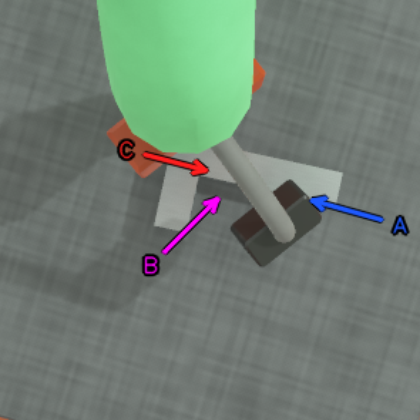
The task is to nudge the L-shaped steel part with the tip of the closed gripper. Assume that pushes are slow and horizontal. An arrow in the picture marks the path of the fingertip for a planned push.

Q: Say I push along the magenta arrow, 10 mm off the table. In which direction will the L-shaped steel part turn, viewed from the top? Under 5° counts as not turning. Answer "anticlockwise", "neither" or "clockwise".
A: neither
